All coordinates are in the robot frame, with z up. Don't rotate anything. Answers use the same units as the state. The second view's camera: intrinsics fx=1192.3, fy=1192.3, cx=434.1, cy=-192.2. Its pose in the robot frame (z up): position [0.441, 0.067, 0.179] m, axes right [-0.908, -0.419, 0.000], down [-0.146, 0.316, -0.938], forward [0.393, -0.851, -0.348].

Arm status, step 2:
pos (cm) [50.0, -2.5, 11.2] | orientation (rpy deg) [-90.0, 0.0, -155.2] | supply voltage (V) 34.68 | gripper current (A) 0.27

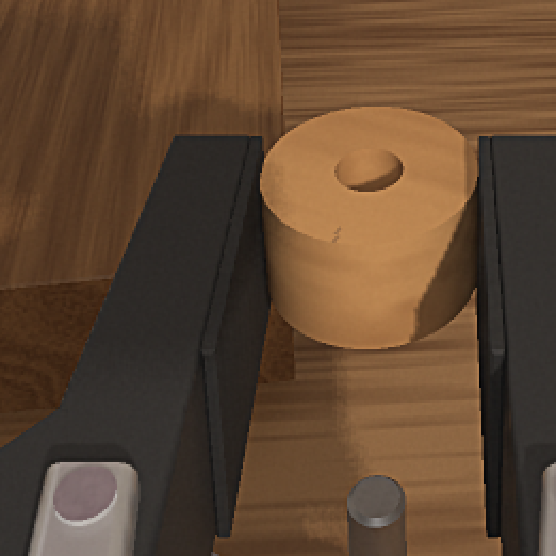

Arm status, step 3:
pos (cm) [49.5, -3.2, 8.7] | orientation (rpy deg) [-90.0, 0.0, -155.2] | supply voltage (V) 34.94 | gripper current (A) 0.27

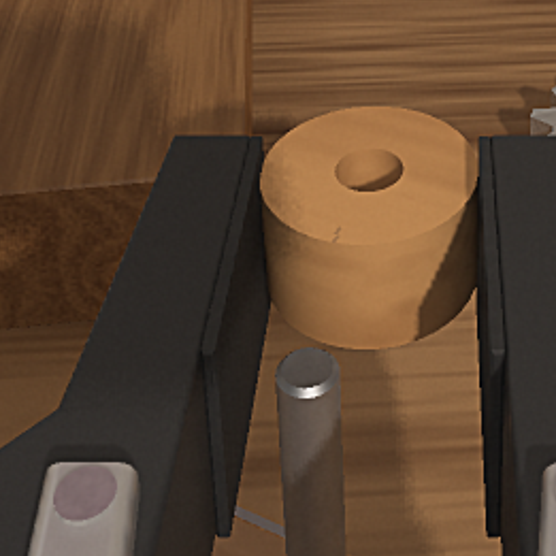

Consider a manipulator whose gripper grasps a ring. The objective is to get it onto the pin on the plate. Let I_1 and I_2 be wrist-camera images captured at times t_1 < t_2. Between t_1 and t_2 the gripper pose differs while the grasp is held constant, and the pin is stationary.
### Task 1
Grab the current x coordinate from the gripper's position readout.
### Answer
49.5

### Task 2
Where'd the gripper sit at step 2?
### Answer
[50.0, -2.5, 11.2]

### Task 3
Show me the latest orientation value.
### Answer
[-90.0, 0.0, -155.2]
